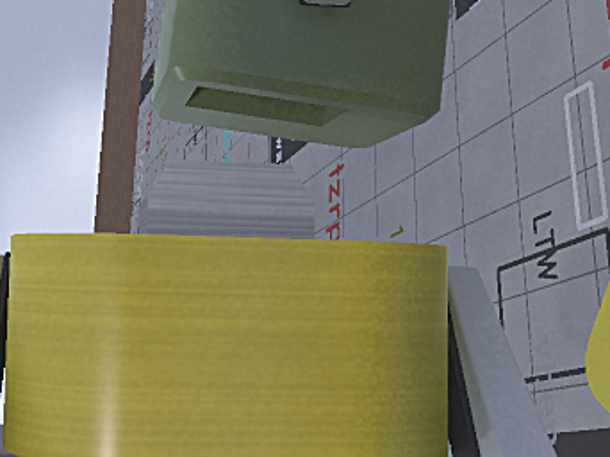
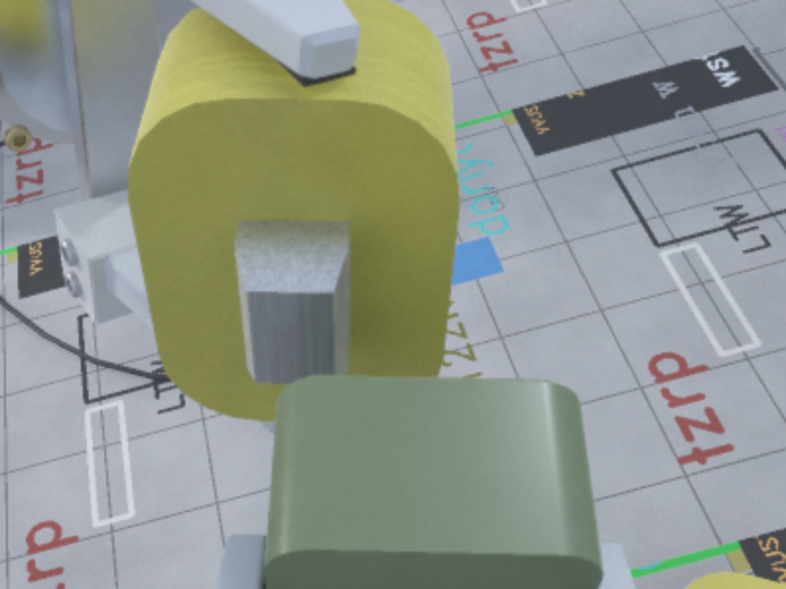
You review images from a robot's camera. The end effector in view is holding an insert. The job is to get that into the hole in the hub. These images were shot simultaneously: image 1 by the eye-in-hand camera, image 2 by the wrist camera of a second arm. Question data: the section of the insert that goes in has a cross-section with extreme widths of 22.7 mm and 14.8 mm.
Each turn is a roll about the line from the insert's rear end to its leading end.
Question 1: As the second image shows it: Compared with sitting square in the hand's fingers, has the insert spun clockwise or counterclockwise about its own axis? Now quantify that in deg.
6 deg counterclockwise
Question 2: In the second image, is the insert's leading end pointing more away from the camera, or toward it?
Toward
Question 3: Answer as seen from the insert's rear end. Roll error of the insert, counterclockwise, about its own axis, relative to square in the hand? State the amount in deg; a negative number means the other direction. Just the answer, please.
-6
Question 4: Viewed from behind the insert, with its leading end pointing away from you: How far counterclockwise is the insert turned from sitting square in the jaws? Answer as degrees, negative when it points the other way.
-6
